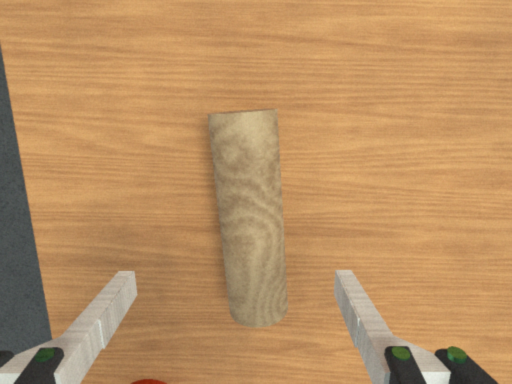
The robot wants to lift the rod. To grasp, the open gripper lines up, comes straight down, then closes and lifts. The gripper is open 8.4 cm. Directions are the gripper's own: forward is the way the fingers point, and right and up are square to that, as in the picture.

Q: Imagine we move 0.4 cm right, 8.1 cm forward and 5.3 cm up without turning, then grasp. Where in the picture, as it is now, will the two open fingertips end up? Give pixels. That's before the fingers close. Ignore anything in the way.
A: (180, 135) and (316, 134)

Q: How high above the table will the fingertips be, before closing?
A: 1.3 cm

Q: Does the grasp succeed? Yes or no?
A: Yes
